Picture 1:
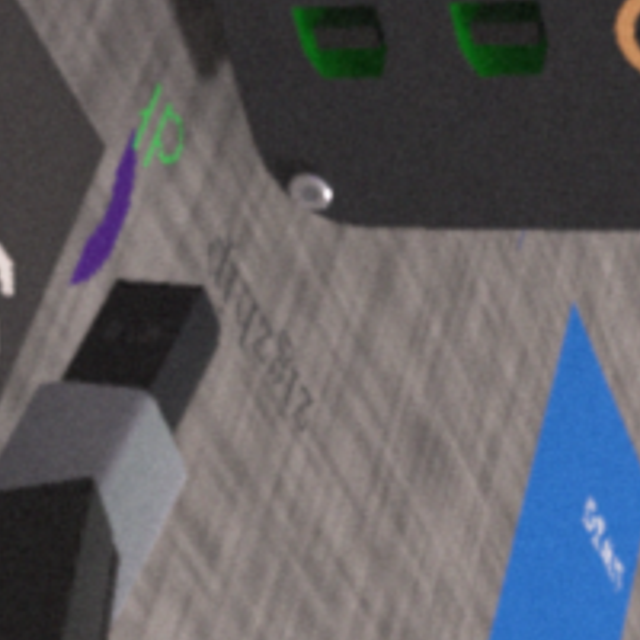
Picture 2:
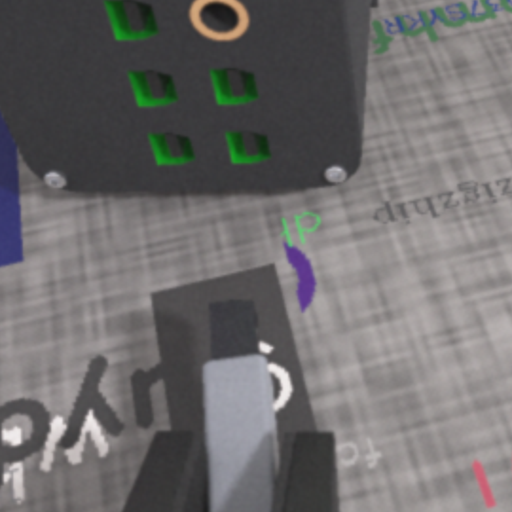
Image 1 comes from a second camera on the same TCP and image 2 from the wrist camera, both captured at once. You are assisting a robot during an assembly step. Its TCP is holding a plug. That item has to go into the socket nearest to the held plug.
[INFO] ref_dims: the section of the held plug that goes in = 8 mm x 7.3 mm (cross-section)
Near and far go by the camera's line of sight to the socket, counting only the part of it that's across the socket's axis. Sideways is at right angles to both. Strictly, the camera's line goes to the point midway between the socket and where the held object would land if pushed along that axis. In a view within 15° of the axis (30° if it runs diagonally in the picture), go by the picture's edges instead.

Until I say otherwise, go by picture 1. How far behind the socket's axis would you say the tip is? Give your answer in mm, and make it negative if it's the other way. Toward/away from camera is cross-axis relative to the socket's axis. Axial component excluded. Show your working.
Picture 1: tip at [175, 311], socket at [343, 42]
Picture 2: tip at [234, 312], socket at [249, 147]
Let g be the gap along the axis, d the offset away from picture 1's camera, and s the offset to the right in picture 1
s ≈ 0.7 mm
In picture 1 it looks 25.3 mm out along the axis: 0.62 g + 0.79 d = 25.3
In picture 2 it looks 1.8 mm across the axis (right is positive): 0.9 d + 0.44 s = 1.8
Solving: g = 38.7 mm, d = 1.7 mm
Final answer: +1.7
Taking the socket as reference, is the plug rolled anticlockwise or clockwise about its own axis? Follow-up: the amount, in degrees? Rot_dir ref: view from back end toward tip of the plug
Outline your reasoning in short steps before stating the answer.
Across its tip, its midline runs from [132, 307] to [219, 315]
Matched to the socket, that would run from [132, 308] to [219, 314]
So it's rolled about 1° clockwise
Final answer: 1 deg clockwise
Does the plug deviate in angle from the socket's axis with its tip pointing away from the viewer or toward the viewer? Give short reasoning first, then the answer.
If it were straight, the plug would be seen about 46° from end-on
It's seen about 55° from end-on
Its back end leans 55 - 46 = 9° away from the viewer, so its tip points toward the viewer
Final answer: Toward
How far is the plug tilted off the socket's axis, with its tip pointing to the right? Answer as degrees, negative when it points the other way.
-5
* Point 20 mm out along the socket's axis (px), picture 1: [263, 162]
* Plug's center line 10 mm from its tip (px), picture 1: [125, 406]
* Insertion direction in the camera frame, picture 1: [0.35, -0.54, 0.76]
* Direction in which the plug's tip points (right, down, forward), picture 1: [0.34, -0.67, 0.66]
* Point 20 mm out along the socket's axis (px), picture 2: [236, 226]
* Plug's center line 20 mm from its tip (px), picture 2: [240, 416]
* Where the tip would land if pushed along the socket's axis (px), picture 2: [258, 149]
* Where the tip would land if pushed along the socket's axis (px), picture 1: [341, 58]
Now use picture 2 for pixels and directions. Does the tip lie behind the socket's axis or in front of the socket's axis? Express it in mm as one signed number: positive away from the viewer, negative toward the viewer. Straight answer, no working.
+0.2
